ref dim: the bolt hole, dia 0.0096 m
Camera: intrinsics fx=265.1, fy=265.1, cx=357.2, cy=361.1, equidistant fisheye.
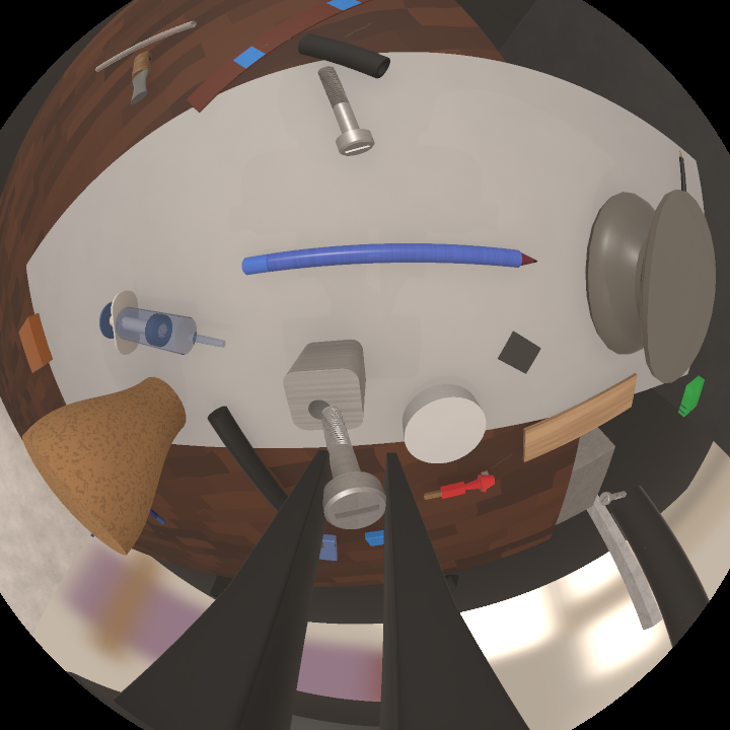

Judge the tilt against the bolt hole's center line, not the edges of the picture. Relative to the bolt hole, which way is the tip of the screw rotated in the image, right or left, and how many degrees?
Left, 13 degrees

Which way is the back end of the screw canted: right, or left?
It's canted right.

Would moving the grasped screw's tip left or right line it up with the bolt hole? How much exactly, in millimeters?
4.7 mm left

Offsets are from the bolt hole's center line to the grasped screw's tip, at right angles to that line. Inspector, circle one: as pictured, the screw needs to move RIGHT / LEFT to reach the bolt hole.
Left

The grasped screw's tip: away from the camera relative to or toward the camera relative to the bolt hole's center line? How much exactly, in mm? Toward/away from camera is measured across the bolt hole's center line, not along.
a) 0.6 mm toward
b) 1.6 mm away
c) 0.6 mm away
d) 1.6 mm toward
d

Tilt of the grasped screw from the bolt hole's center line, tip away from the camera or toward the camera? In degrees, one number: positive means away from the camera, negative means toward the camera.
11

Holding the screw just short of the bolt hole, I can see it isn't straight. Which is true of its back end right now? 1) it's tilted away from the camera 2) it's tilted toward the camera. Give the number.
2
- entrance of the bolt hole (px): x=320, y=410
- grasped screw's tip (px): x=331, y=414
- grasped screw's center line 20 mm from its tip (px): x=338, y=443
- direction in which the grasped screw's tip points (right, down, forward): [-0.21, -0.29, 0.94]
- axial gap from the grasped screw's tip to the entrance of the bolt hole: 3.1 mm
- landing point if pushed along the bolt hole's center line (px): x=332, y=410
